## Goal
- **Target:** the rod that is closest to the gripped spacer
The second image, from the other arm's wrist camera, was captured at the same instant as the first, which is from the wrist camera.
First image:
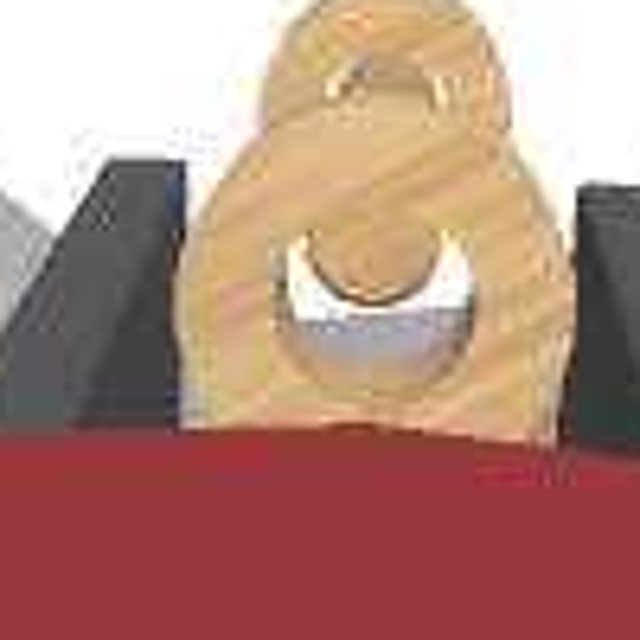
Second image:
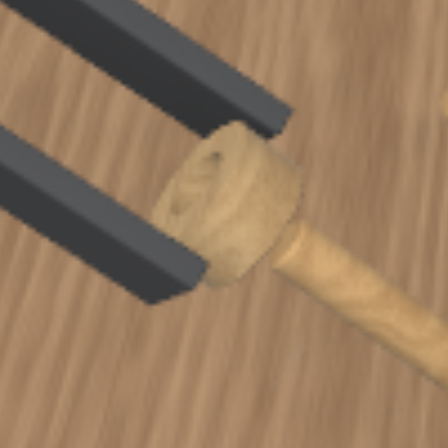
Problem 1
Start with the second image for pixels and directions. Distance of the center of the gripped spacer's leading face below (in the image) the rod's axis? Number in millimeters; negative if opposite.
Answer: +0.7
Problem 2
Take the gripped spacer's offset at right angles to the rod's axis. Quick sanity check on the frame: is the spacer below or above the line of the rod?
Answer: Below
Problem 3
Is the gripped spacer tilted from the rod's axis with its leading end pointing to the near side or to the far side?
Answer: far side
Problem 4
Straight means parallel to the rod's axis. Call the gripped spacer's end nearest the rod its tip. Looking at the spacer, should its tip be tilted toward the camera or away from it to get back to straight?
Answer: toward
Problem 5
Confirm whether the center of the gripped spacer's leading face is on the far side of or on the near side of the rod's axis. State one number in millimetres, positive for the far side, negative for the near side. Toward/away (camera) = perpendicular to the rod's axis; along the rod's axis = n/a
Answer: +0.5
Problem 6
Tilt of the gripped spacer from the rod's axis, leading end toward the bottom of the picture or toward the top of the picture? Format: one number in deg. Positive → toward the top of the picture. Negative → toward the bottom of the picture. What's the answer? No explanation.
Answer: -1.5
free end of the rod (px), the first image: [372, 242]
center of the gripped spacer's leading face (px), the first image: [378, 272]
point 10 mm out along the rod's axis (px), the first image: [369, 281]
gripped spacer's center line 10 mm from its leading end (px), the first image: [375, 305]
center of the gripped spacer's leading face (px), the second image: [254, 227]
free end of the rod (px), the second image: [284, 242]
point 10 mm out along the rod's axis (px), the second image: [226, 201]
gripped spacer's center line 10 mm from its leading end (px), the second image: [198, 185]
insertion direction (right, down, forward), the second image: [0.81, 0.54, 0.22]
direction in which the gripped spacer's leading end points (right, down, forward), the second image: [0.79, 0.55, 0.27]
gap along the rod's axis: 4.4 mm
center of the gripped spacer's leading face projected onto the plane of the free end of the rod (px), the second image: [280, 245]
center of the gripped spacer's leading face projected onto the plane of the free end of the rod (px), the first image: [380, 255]
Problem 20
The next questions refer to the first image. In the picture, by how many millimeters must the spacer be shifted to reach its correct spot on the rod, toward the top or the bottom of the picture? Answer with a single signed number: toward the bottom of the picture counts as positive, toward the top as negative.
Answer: -0.8 mm
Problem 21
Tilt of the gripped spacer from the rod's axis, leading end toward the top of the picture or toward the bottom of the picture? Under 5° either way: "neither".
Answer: neither
